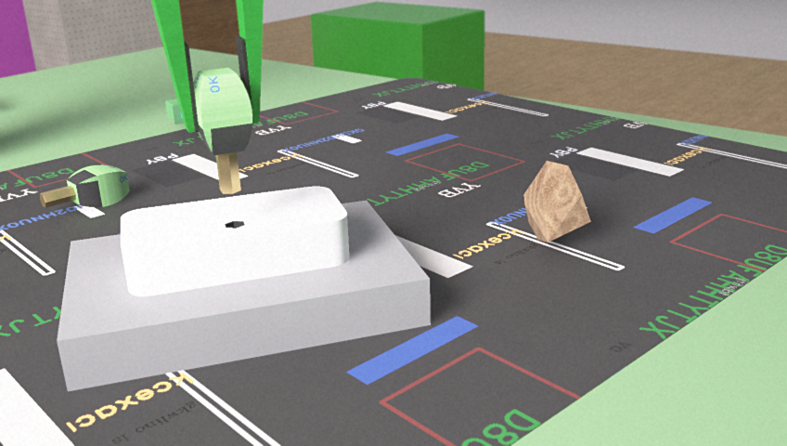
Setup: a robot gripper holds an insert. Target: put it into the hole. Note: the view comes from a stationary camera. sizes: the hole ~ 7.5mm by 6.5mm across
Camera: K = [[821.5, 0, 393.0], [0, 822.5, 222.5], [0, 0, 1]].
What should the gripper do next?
Turn the insert 7 deg clockwise, as seen from its top. Move the insert 3 mm to the near side. Then slide it straight in.
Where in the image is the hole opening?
[234, 224]
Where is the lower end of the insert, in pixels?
[230, 190]
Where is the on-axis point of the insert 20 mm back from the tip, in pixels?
[223, 132]
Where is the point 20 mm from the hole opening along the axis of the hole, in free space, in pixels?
[228, 168]
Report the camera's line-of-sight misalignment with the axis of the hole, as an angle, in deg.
68
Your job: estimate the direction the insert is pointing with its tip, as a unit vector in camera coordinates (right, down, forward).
[0.03, 0.92, 0.38]
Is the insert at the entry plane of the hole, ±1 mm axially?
no
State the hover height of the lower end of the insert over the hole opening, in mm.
11
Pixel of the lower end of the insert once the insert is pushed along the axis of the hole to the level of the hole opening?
[233, 221]
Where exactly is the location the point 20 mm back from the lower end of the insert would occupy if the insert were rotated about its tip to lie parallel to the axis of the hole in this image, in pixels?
[223, 132]
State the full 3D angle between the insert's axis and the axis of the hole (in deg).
0
